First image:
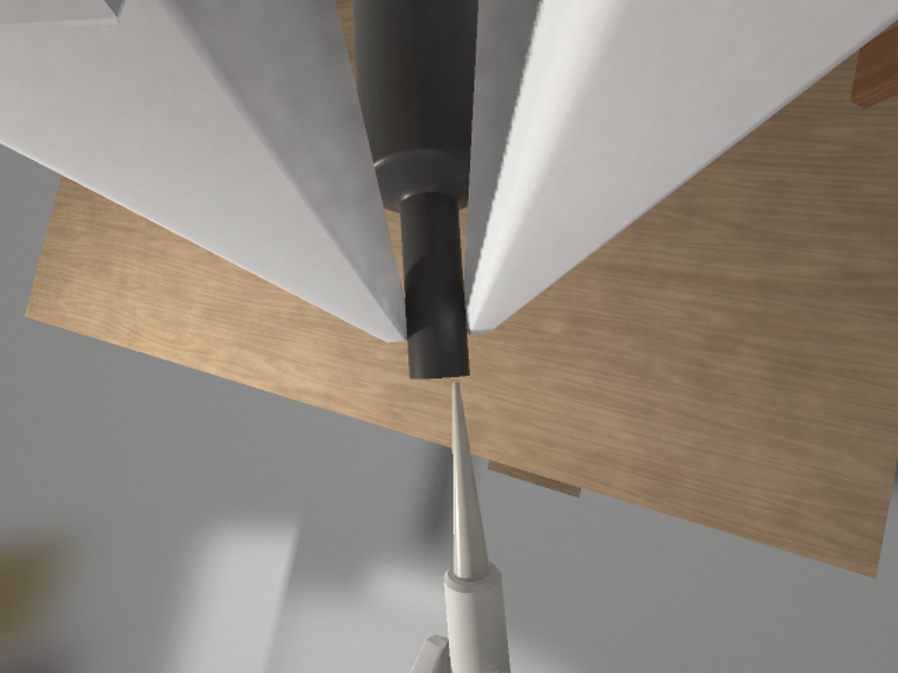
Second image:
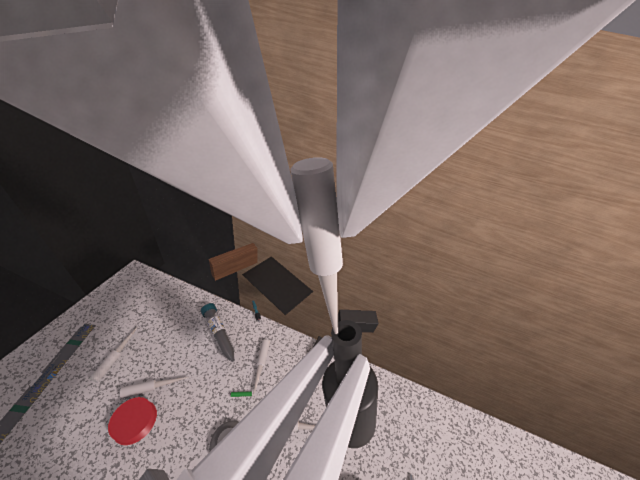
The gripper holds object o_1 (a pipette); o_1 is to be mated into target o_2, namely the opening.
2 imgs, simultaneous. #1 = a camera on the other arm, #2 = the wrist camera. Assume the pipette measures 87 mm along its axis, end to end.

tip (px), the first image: [455, 382]
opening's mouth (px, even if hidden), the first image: [439, 377]
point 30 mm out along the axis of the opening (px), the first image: [447, 497]
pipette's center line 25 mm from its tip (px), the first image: [464, 486]
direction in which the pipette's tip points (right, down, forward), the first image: [-0.09, -0.99, 0.09]
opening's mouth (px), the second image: [346, 332]
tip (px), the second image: [336, 332]
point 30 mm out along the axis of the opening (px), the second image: [343, 291]
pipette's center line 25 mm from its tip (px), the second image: [331, 298]
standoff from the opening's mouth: 1.4 mm
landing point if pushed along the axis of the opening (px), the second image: [336, 334]
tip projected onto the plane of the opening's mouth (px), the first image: [455, 376]
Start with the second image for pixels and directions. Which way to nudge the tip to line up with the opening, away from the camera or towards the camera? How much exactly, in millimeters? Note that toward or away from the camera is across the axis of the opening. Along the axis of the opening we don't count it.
0.4 mm away
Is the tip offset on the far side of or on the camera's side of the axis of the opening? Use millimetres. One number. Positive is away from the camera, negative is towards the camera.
-0.4
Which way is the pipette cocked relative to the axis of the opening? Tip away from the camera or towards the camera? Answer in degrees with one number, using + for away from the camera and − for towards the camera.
0
